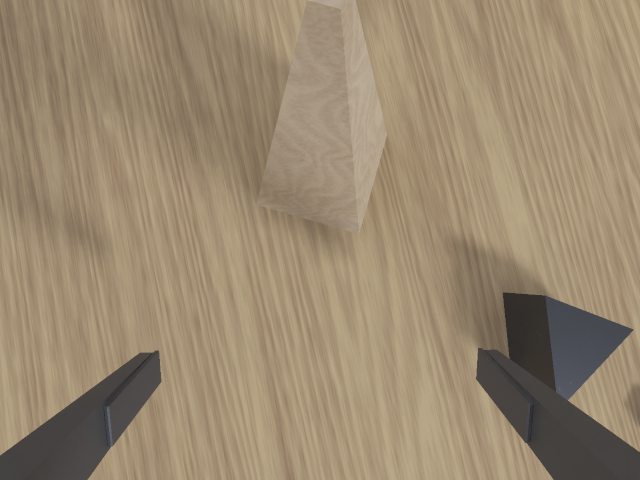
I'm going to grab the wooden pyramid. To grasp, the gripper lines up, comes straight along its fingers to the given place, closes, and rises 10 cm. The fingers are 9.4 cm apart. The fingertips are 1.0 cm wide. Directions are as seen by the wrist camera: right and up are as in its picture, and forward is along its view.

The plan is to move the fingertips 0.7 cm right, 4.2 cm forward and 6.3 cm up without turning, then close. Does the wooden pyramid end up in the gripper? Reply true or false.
true

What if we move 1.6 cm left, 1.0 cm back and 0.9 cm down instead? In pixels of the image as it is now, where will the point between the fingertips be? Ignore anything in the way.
[259, 409]

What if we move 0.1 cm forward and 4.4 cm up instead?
[318, 217]
